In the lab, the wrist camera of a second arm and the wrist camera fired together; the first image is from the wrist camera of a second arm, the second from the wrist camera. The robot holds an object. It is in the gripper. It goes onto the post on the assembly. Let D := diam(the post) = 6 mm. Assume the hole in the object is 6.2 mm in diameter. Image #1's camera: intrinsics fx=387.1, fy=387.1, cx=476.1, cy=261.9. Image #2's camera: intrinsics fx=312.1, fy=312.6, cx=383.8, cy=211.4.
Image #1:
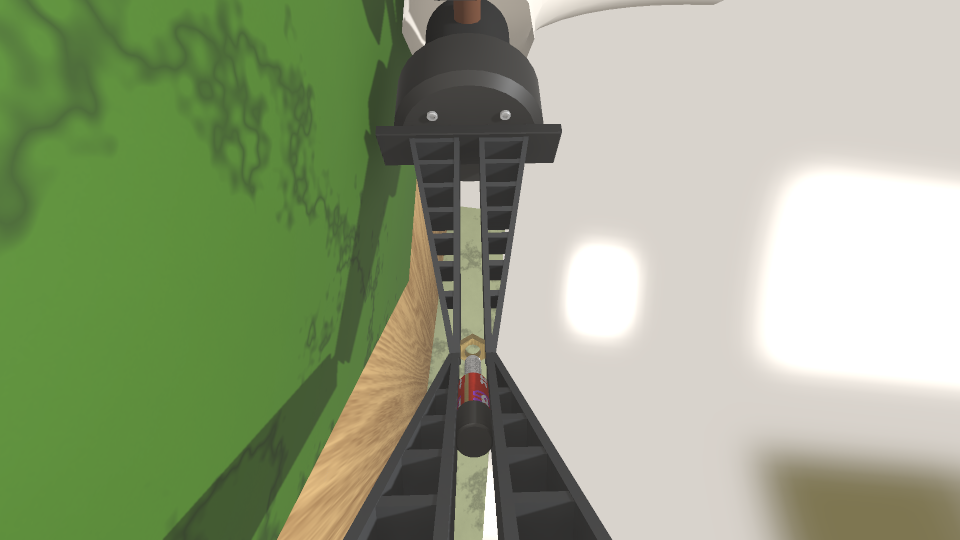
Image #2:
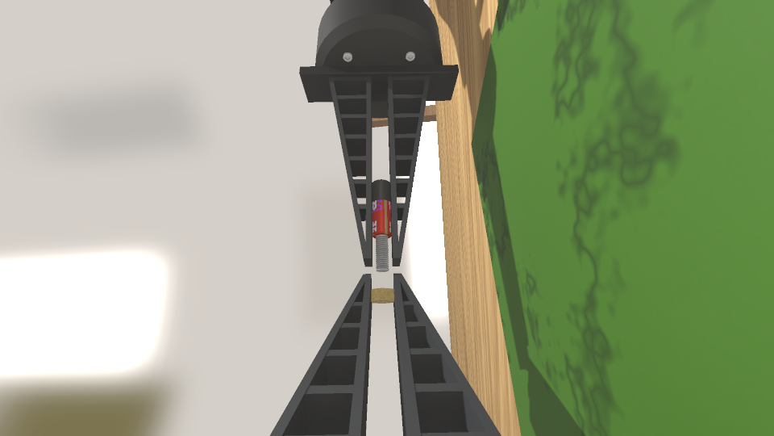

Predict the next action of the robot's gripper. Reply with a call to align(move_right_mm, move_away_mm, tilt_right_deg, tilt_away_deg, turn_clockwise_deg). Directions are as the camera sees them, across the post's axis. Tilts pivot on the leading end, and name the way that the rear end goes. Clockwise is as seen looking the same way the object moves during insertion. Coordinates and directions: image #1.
align(-0.1, 0.0, 0, 0, 0)
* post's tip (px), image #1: (472, 362)
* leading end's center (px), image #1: (472, 352)
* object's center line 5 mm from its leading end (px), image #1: (472, 346)
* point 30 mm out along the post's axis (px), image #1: (472, 330)
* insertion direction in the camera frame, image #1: [0.02, 0.21, -0.98]
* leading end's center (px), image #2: (382, 289)
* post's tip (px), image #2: (382, 270)
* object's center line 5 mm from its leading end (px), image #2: (382, 301)
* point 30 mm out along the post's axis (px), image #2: (383, 344)
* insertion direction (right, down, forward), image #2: [-0.02, -0.92, 0.40]
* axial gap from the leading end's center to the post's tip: 8.3 mm
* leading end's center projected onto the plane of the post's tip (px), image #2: (382, 270)
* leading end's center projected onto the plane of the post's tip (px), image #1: (472, 362)
